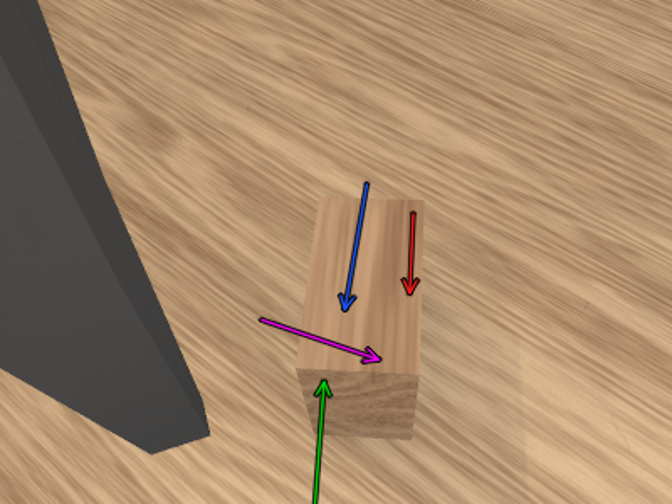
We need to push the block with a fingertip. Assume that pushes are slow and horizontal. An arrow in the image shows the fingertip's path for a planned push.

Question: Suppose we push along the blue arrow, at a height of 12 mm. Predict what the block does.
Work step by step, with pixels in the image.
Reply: The push goes from (366, 183) to (344, 309).
In the image, it goes mostly down.
The center of mass is at (367, 322). Projected to the push's height, it's at (367, 342).
The push's line passes left of the center of mass.
Pushing down, left of the center of mass, turns it counterclockwise.
Answer: It slides, and turns counterclockwise by about 25° (seen from above).
